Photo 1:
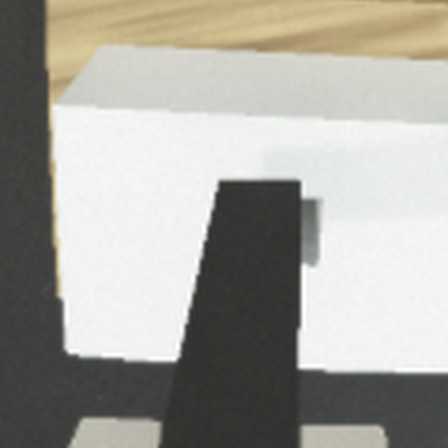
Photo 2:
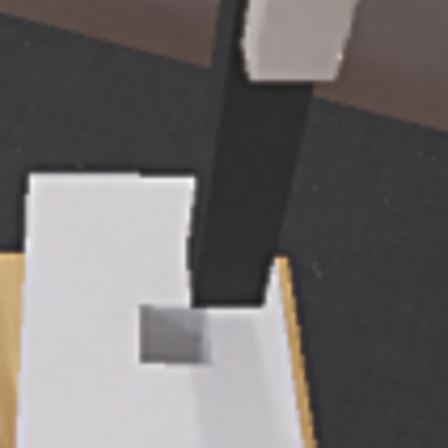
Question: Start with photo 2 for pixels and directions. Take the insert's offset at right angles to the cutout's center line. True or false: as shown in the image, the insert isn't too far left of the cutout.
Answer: True
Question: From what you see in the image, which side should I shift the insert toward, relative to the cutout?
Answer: The left
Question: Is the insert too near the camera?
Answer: No
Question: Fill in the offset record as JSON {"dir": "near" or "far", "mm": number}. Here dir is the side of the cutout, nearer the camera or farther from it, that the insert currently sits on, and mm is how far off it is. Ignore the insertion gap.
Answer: {"dir": "far", "mm": 6.2}
